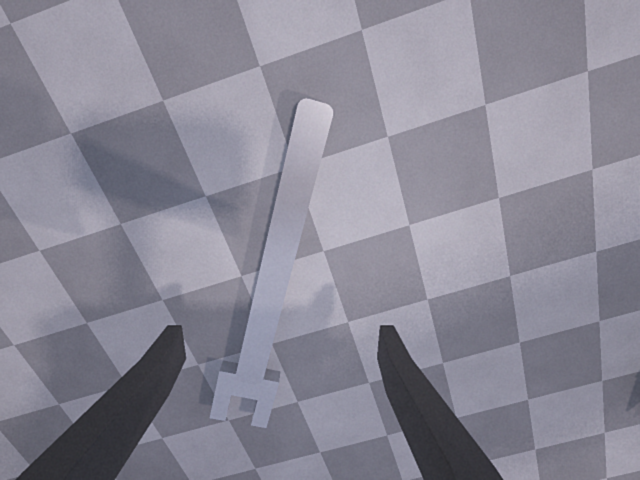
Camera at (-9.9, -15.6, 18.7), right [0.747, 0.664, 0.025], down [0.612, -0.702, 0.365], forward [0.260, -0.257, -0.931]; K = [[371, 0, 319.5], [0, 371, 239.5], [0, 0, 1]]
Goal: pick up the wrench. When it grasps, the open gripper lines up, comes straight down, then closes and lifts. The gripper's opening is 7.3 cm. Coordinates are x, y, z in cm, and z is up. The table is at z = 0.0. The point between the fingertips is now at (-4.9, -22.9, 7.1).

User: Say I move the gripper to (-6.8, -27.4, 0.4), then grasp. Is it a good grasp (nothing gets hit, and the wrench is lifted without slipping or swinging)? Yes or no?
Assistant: No

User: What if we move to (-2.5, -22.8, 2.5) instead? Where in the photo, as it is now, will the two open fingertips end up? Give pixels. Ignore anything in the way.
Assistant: (253, 311) and (397, 311)

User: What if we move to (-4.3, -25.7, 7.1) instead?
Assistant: (156, 397) and (339, 396)
